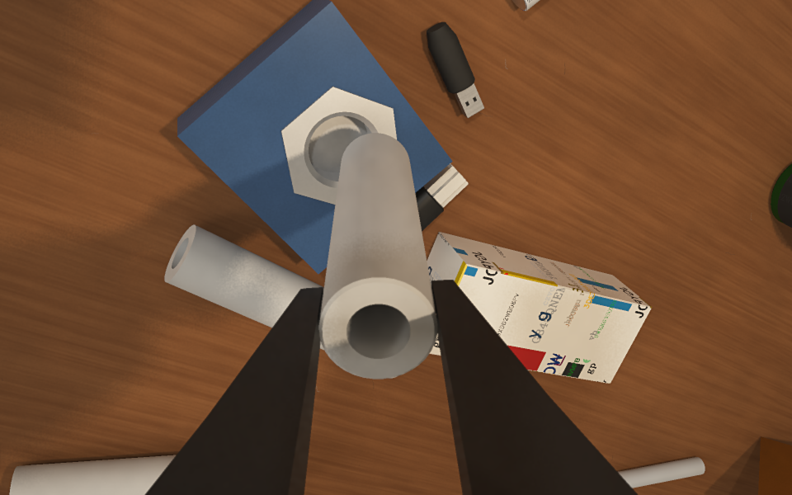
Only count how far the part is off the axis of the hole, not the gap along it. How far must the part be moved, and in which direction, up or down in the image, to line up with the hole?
2 mm up
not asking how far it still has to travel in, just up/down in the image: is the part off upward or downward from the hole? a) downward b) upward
a
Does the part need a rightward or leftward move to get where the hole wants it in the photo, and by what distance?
Leftward, 8 mm
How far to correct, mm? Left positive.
8 mm
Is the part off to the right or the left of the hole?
It's off to the right.
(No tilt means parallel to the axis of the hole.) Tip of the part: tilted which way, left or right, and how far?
14° to the right
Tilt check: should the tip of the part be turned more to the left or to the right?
left
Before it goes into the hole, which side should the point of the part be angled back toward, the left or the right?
It should be angled back toward the left.
